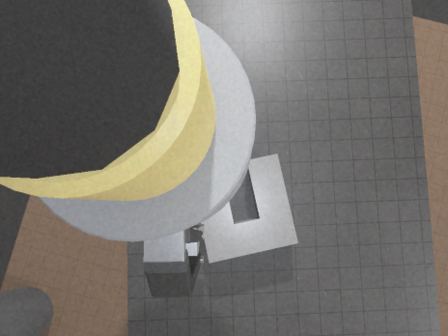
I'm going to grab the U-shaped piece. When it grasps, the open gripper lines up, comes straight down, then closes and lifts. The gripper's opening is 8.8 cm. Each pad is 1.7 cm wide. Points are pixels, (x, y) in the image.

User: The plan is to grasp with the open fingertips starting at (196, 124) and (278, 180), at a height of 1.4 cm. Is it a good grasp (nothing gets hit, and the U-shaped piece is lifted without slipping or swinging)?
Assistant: No
